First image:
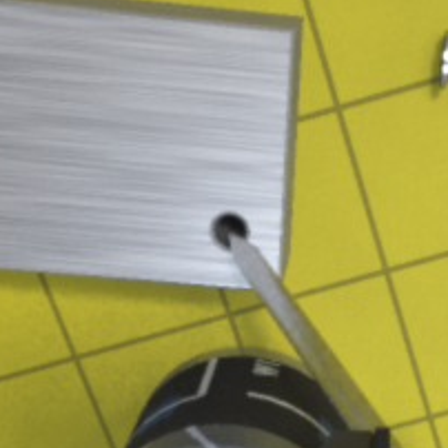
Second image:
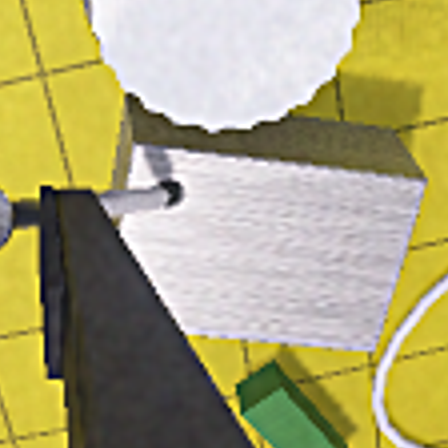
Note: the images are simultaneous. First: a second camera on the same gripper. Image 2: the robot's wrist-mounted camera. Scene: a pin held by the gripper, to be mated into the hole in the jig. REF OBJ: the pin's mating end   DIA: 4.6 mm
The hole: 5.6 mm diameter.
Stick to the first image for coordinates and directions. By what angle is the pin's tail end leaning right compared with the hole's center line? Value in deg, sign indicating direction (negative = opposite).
26
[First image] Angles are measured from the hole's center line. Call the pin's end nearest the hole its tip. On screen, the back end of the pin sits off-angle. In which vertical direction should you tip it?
Up
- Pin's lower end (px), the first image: x=230, y=233
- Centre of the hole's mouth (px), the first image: x=229, y=231
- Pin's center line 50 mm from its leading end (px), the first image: x=364, y=421
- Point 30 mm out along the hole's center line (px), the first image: x=207, y=280
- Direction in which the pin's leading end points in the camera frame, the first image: [-0.48, -0.64, 0.59]
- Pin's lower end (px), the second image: x=168, y=196
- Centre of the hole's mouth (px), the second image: x=169, y=193
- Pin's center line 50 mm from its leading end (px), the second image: x=62, y=209
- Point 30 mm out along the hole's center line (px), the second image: x=184, y=268
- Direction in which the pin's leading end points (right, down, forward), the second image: [0.48, -0.05, 0.87]
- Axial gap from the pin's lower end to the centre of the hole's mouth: 1.2 mm
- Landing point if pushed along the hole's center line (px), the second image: x=167, y=193
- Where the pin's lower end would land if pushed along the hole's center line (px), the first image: x=231, y=231
